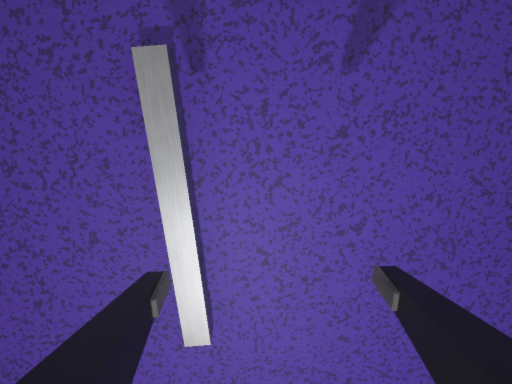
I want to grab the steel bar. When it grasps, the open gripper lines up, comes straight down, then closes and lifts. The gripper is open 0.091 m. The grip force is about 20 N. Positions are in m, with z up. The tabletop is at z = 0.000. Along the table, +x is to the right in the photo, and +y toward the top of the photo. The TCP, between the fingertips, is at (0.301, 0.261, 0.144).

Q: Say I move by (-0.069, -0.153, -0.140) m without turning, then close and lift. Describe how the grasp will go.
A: It swings in the fingers, since they grip too far from its center of mass.

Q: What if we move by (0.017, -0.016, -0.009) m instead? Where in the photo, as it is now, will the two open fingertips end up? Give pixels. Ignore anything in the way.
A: (212, 295) and (396, 290)

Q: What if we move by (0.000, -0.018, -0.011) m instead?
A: (177, 296) and (359, 292)

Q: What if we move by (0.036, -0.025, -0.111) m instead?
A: (249, 227) and (359, 224)

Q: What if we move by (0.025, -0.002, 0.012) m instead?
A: (224, 297) and (442, 292)
